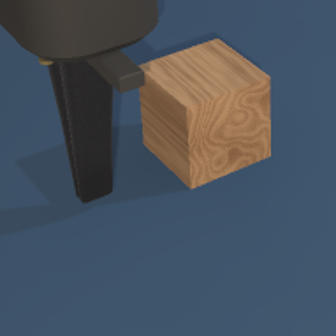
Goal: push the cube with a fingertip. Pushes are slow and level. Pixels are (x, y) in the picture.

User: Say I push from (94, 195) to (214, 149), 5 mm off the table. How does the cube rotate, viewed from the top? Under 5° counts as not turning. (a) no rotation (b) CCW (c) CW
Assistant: b
